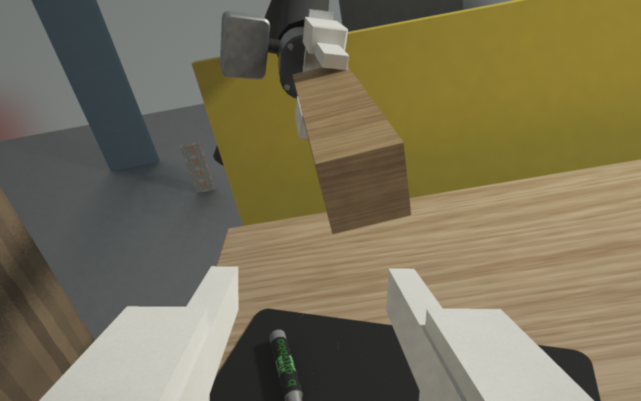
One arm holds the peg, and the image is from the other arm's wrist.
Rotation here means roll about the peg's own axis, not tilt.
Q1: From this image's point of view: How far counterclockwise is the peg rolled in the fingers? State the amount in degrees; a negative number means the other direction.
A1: +19

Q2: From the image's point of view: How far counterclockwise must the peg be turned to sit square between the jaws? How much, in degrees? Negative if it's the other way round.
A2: -19

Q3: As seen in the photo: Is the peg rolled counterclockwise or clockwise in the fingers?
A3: Counterclockwise
